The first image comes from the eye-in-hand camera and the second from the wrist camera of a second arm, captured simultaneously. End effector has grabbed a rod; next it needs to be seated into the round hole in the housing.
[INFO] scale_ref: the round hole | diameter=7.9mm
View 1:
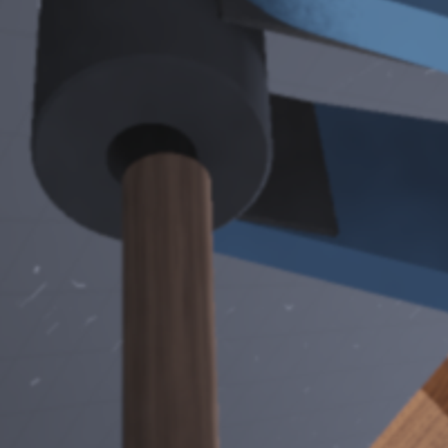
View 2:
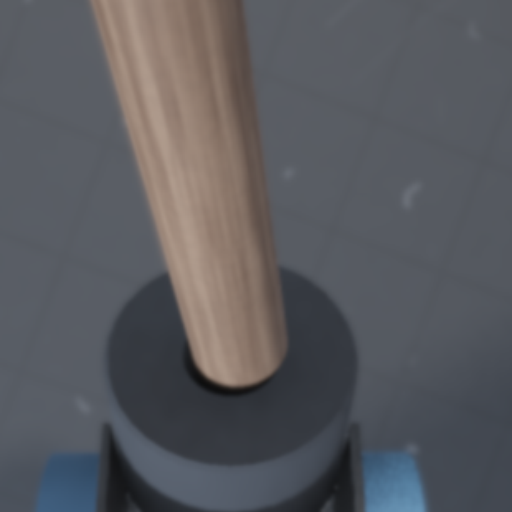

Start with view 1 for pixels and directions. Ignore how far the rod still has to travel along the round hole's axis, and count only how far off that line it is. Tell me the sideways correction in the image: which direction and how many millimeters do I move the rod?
Left, 1.2 mm
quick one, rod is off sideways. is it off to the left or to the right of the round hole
to the right
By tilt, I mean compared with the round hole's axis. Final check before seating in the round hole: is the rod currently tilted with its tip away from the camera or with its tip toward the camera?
It is tilted with its tip 7° toward the camera.
